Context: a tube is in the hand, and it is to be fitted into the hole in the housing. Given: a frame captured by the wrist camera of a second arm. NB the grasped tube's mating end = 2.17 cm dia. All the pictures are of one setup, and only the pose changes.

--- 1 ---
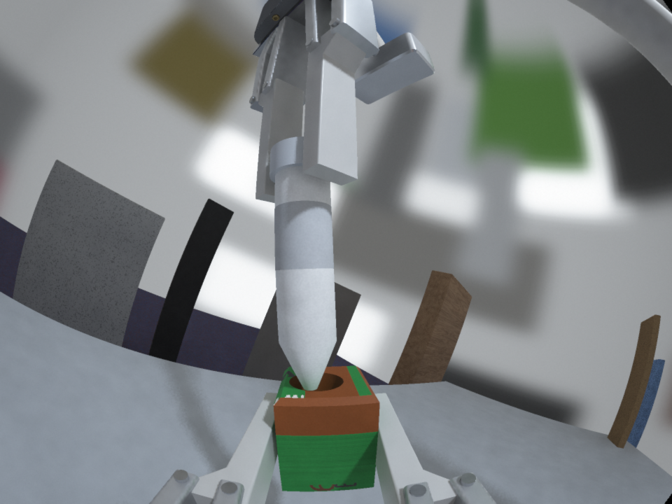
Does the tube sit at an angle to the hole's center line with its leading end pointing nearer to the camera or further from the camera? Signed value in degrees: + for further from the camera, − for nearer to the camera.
2

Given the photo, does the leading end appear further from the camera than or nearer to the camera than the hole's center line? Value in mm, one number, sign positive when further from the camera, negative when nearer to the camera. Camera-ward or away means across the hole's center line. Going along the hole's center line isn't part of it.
-8

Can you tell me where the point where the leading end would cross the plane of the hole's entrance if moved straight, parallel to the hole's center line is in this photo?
(310, 388)

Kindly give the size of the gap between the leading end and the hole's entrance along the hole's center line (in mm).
0 mm

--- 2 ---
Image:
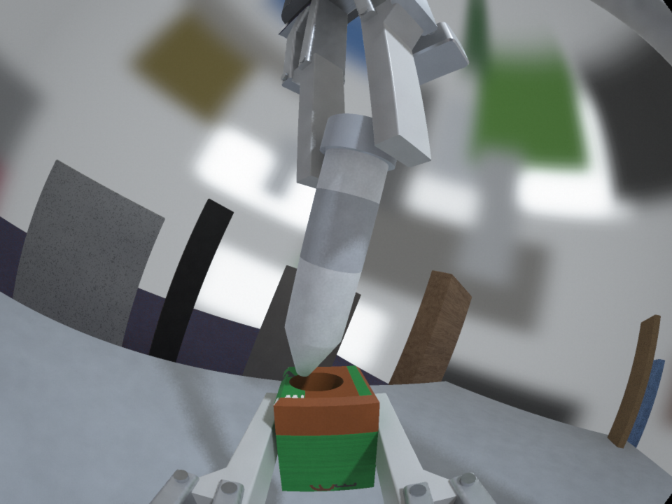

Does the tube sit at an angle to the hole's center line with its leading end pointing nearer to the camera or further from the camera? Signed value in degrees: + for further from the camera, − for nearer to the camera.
18

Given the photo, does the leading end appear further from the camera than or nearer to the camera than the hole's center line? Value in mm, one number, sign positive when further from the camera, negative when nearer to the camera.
-4

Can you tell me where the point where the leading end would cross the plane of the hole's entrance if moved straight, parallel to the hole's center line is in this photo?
(303, 384)

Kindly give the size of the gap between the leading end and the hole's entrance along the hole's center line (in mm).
5 mm

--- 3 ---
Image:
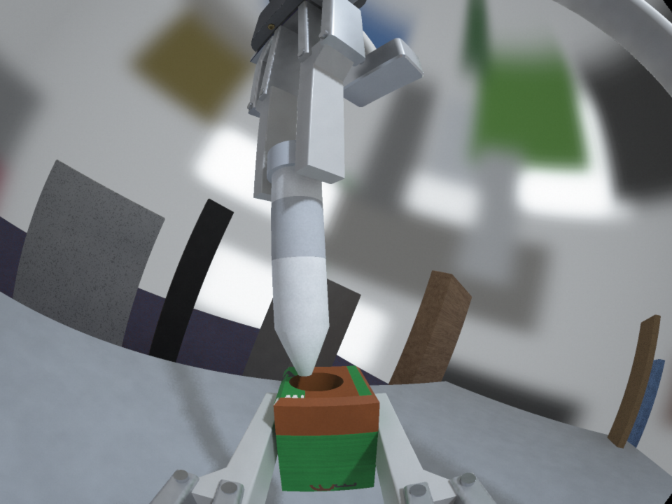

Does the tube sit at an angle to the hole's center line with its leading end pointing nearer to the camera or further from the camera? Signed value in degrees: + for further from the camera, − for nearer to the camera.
-2

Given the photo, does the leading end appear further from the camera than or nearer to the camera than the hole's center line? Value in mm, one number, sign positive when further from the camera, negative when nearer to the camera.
-4

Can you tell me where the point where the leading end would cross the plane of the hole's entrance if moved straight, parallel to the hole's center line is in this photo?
(305, 384)

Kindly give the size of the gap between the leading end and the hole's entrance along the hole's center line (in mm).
5 mm

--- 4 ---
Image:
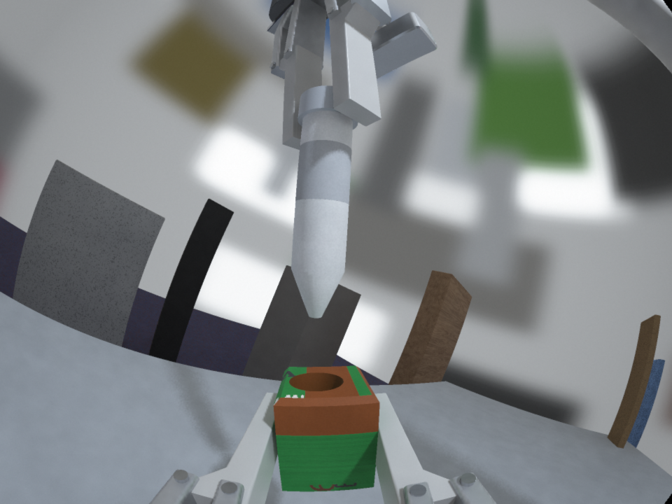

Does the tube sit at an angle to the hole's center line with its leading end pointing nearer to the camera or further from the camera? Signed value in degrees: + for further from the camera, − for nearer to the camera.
10

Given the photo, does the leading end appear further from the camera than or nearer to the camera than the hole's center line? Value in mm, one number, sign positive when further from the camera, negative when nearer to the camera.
2

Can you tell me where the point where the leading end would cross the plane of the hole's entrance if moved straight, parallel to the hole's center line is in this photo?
(316, 379)

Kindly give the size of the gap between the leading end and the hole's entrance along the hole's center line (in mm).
28 mm

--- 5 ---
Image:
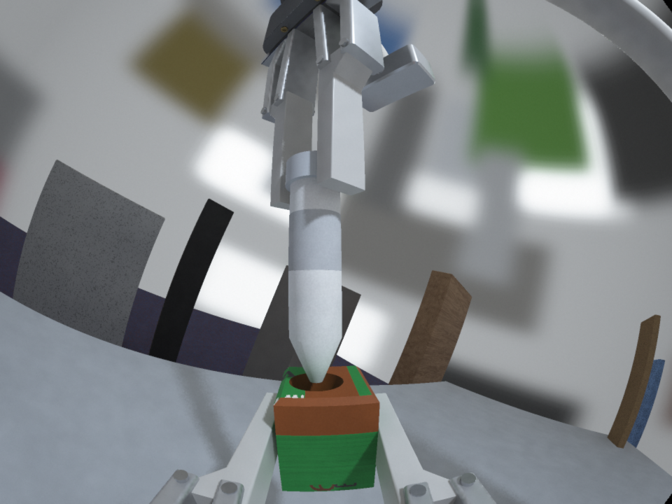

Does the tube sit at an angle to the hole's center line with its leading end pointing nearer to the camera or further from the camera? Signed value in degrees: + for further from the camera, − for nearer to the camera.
0

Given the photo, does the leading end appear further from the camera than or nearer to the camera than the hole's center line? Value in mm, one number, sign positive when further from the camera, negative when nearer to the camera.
0

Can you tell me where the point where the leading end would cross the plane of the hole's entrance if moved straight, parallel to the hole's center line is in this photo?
(316, 381)

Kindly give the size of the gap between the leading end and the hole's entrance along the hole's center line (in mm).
0 mm

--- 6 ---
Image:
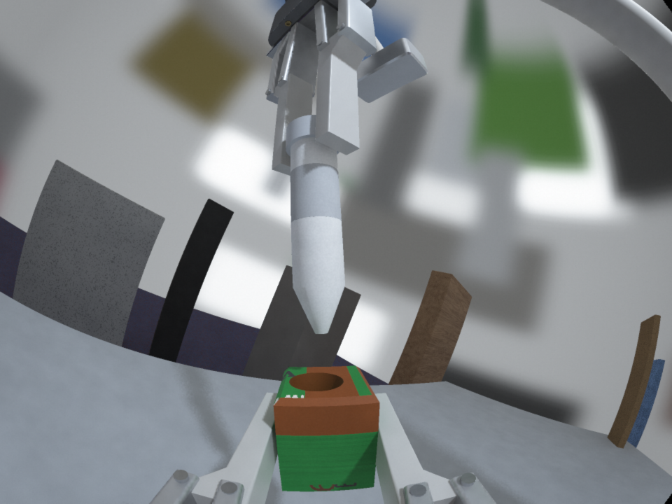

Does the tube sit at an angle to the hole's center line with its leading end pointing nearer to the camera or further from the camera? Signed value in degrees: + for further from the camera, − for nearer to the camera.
-1

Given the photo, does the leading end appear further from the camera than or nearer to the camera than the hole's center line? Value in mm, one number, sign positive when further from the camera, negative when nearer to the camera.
2

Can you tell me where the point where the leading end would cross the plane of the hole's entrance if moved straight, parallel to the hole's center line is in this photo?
(322, 379)

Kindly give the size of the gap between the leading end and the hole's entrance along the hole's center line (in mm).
21 mm

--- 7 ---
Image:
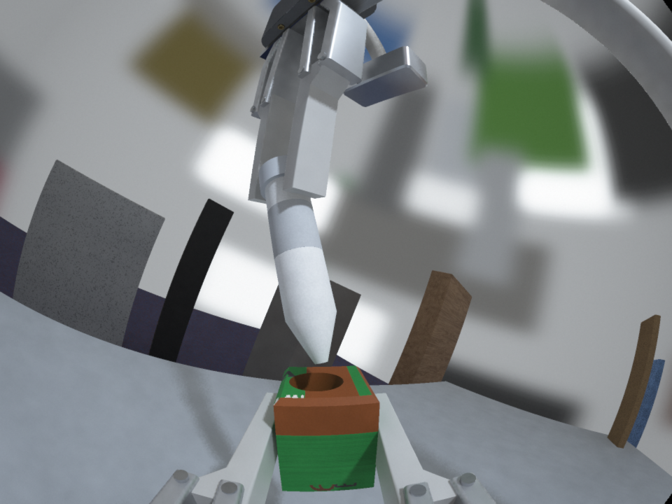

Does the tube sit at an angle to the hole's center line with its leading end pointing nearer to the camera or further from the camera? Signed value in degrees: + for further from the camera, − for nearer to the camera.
-13

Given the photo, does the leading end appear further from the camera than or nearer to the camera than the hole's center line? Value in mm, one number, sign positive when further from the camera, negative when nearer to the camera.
-2

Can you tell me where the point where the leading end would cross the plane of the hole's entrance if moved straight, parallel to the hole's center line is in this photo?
(321, 383)

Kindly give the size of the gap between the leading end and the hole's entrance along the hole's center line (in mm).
9 mm

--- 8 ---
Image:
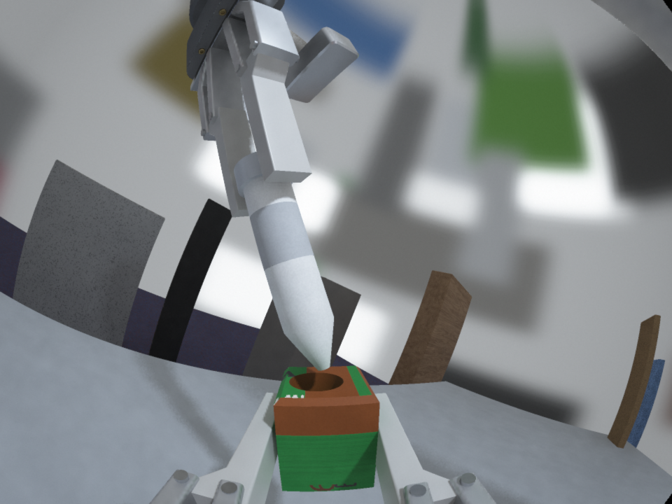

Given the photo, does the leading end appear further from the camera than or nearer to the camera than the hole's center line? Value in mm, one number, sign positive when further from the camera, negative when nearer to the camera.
1

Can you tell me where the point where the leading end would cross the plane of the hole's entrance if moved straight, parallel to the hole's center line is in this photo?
(324, 380)

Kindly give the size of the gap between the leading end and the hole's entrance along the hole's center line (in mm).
6 mm
